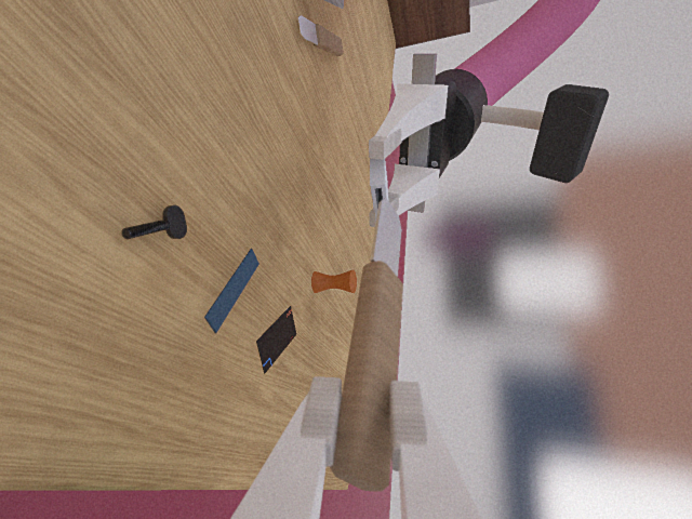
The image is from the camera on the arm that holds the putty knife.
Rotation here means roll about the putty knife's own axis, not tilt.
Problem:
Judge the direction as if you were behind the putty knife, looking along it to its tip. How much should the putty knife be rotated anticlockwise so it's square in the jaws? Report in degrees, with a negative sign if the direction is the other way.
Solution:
-32
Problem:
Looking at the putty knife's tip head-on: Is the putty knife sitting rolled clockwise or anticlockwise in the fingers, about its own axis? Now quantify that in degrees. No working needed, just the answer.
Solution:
Clockwise, 32°
